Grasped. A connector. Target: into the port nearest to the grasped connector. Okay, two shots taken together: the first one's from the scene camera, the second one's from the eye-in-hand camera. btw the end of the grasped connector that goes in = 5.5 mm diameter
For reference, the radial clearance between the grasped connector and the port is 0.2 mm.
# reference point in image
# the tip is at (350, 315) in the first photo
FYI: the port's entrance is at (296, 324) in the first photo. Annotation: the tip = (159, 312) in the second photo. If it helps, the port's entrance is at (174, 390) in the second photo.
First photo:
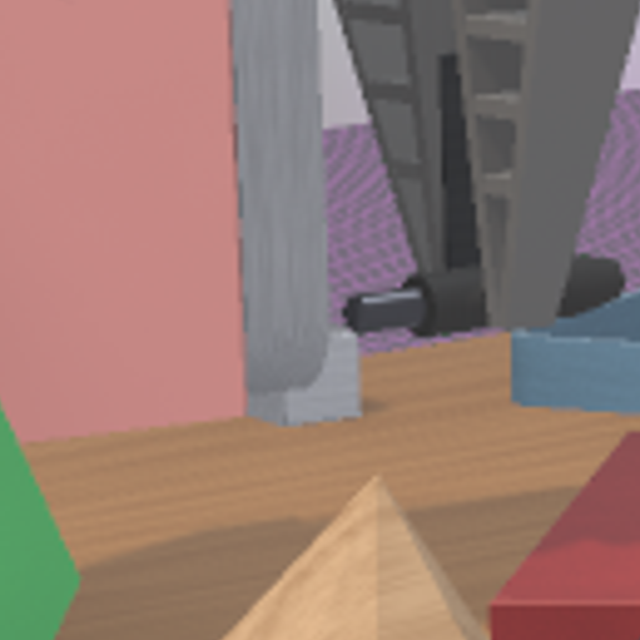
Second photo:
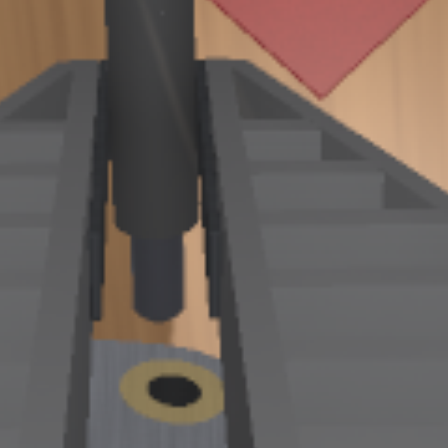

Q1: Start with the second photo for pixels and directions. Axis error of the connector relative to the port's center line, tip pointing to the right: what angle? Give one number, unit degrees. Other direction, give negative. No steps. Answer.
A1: 7
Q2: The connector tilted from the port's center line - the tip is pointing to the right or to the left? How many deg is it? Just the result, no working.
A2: Right, 7 deg
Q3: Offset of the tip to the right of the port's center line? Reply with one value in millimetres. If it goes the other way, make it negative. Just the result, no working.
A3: -2.5
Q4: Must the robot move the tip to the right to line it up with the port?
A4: Yes
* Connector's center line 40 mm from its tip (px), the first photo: (589, 282)
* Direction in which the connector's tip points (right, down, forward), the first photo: [-0.81, 0.17, -0.56]
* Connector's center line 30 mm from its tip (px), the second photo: (150, 46)
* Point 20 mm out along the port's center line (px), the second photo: (193, 223)
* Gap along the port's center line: 9.3 mm
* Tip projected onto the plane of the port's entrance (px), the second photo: (151, 388)
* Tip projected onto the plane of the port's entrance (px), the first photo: (288, 322)
